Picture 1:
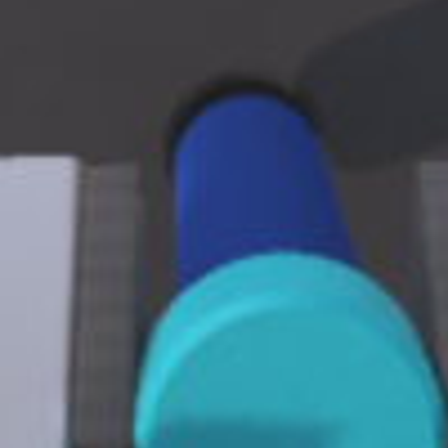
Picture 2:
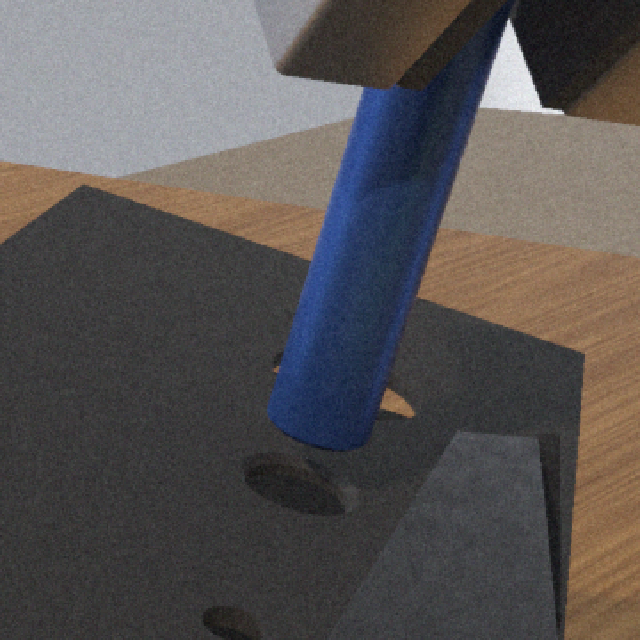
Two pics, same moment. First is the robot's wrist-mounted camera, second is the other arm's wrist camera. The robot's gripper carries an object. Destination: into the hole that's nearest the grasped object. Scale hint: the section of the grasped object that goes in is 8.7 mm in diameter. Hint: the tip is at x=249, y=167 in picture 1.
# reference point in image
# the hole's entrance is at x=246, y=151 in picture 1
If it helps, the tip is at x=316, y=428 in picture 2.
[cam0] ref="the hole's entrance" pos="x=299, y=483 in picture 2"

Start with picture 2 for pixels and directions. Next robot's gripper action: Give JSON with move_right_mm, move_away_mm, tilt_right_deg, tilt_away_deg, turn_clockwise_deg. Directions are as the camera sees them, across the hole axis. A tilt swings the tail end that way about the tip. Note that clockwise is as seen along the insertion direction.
{"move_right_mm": 0.0, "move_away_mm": 0.0, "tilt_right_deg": 0, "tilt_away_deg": 0, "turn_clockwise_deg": 0}
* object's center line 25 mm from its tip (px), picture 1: x=264, y=267
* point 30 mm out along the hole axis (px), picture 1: x=264, y=262
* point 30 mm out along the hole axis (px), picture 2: x=406, y=140
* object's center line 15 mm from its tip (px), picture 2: x=370, y=259
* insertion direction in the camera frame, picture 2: [-0.30, 0.87, 0.40]
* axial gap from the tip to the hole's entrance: 5.2 mm
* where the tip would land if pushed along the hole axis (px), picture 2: x=299, y=483
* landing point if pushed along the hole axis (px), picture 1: x=246, y=151
